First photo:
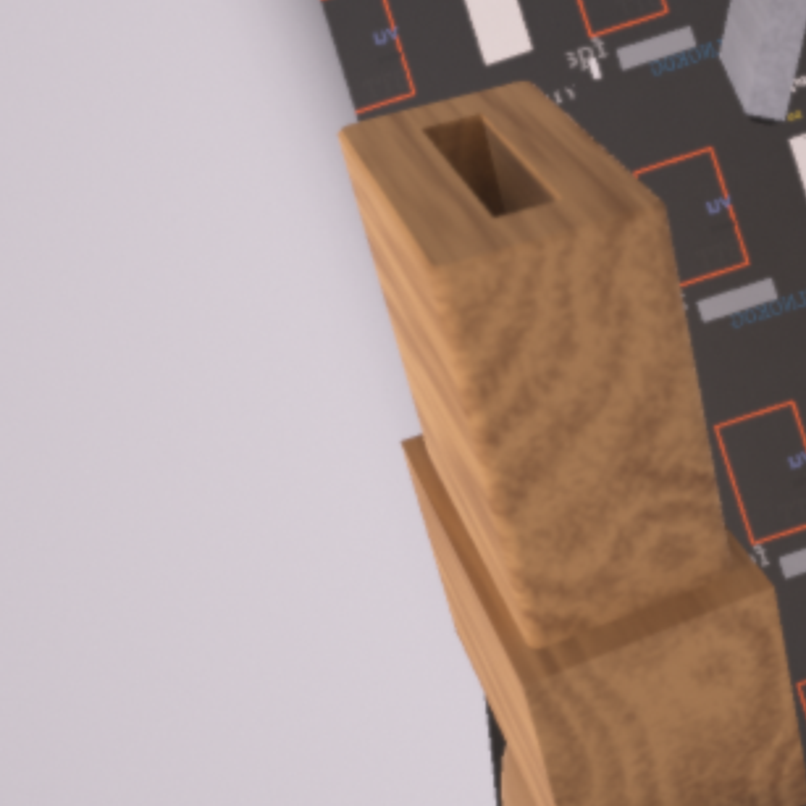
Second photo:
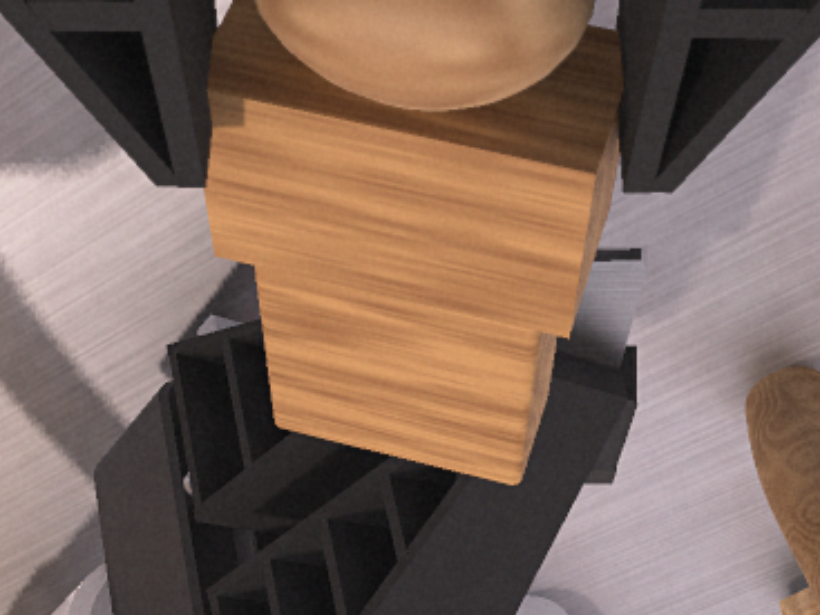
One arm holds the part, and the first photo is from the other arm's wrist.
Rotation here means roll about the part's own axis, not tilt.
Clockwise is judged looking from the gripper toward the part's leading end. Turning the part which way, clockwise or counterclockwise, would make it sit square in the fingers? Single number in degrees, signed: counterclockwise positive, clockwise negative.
+16

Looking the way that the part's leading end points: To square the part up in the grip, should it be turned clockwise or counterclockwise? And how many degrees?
16° counterclockwise

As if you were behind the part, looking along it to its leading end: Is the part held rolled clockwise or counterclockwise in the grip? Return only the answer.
Clockwise

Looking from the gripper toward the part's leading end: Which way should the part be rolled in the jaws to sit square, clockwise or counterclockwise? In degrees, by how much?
16° counterclockwise

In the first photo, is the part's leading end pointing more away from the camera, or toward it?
Toward
